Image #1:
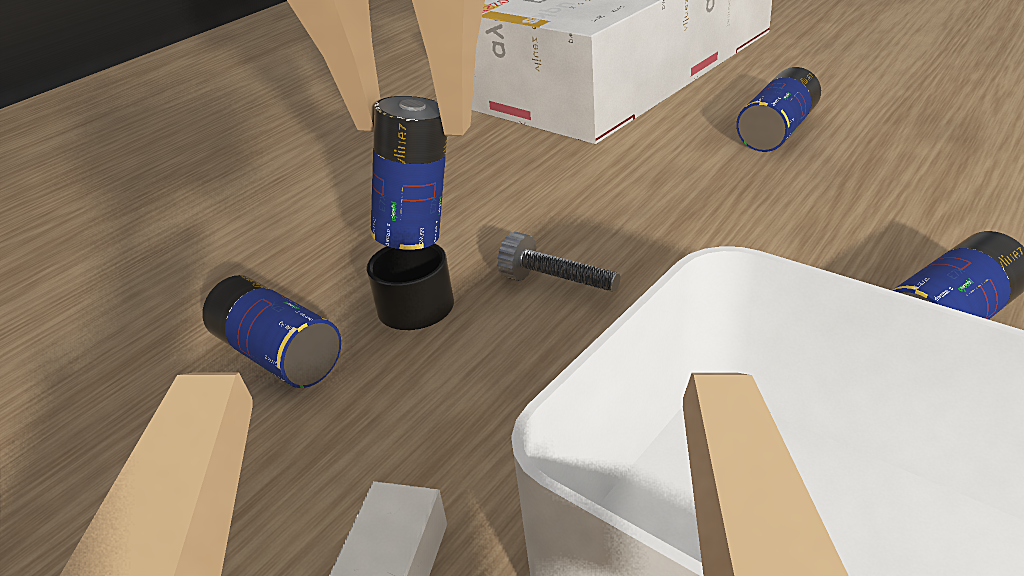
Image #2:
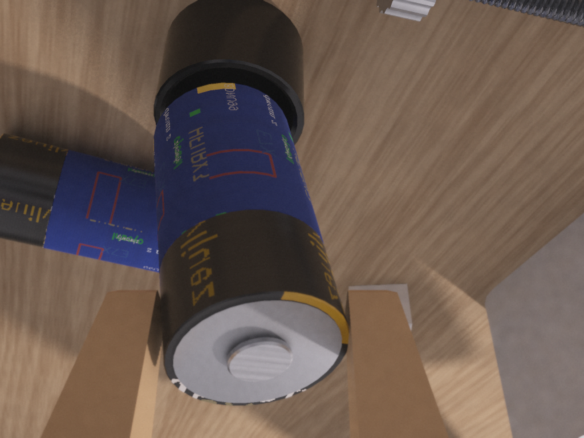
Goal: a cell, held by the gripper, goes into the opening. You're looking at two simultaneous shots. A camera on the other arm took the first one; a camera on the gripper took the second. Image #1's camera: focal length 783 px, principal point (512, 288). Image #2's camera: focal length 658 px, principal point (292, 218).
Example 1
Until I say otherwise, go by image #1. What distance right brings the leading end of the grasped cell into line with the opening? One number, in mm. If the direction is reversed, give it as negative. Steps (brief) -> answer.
Leading end at (405, 234), opening at (406, 261)
Gap along the axis ≈ 9.7 mm
Pushed straight in, it lands at (409, 255)
Its miss has a component of 4.3 px right
Scale that way ≈ 2.6 px/mm
Offset = 4.3 / 2.6 = 1.7 mm
So: -1.7
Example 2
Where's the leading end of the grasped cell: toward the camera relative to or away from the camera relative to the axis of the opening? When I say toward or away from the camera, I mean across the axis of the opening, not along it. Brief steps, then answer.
Image #1: leading end at (405, 234), opening at (406, 261)
Image #2: leading end at (222, 140), opening at (229, 121)
Let g be the gap along the axis, d the offset away from image #1's camera, and s the offset to the right in image #1
s ≈ 1.7 mm
In image #1 it looks 10.2 mm out along the axis: 0.84 g + 0.54 d = 10.2
In image #2 it looks 3.9 mm out along the axis: 0.69 g - 0.57 d - 0.44 s = 3.9
Solving: g = 9.8 mm, d = 3.7 mm
So: away
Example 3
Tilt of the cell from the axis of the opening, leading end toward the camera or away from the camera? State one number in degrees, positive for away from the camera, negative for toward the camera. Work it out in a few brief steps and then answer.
If it were straight, the cell would be seen about 59° from end-on
It's seen about 62° from end-on
Its rear end leans 62 - 59 = 3° away from the camera, so its leading end points toward the camera
So: -3
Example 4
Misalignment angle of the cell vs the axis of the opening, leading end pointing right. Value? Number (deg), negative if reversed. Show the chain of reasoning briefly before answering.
Leading end at (405, 234)
50 mm back along its center line: (412, 107)
If it were straight, that would be at (379, 111)
The difference has a component of 32.9 px right
At about 2.89 px/mm, that's 32.9 / 2.89 = 11.4 mm
Its rear end leans asin(11.4 / 50) = 13° that way, so its leading end points left
So: -13
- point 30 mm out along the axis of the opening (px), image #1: (391, 192)
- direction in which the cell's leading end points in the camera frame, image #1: [-0.12, 0.85, 0.51]
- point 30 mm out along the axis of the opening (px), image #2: (219, 238)
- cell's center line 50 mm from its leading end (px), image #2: (259, 355)
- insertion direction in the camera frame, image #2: [0.00, -0.79, 0.61]
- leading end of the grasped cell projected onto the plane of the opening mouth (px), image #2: (225, 106)
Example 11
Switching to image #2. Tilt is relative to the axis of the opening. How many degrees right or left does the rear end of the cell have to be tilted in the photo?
9° left.
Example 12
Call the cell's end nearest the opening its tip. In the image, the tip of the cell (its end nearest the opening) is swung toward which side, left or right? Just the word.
left
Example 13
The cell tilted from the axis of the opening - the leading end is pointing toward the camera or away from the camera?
away
